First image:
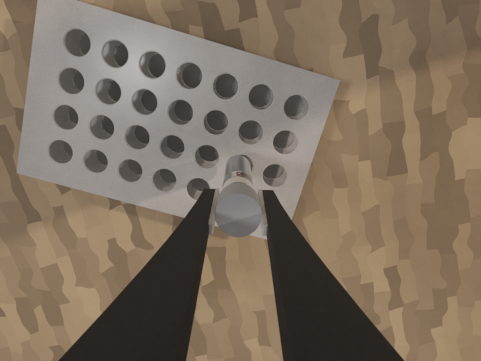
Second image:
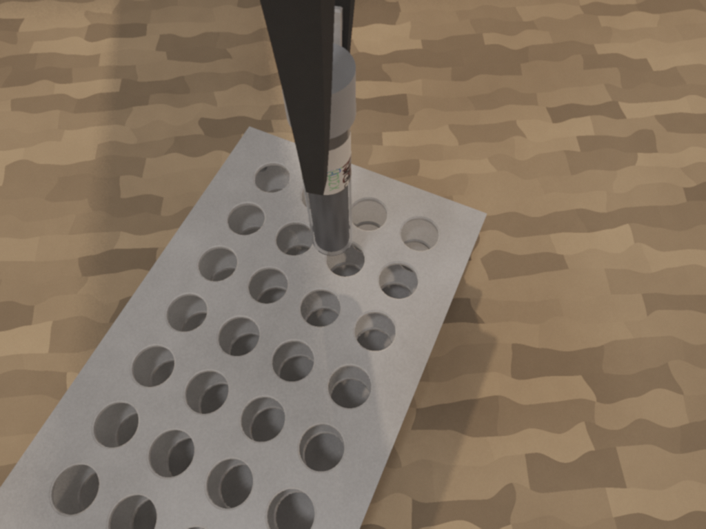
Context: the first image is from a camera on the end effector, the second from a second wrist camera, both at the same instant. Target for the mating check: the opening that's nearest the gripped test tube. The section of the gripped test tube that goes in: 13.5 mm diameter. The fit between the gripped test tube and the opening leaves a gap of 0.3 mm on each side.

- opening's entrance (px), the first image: [240, 166]
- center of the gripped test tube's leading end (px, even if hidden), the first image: [237, 166]
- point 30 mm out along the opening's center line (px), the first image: [240, 180]
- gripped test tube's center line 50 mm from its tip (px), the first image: [238, 195]
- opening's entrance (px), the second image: [345, 258]
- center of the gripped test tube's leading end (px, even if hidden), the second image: [332, 239]
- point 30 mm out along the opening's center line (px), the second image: [343, 215]
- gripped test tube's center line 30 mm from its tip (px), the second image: [327, 186]
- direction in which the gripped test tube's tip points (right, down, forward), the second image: [0.01, 0.45, 0.89]
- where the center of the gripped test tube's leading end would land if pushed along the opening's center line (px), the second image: [334, 261]
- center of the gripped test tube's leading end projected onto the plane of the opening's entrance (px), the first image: [238, 160]
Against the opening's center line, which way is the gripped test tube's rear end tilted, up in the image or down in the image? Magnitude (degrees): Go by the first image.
0°
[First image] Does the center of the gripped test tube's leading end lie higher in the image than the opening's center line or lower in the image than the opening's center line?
higher
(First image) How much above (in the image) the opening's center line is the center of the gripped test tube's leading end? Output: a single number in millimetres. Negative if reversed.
3.8
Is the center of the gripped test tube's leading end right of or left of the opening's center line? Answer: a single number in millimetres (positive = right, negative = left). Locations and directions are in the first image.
-1.7
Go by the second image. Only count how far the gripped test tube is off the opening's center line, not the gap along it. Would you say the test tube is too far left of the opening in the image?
Yes
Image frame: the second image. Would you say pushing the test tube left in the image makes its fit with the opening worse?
Yes
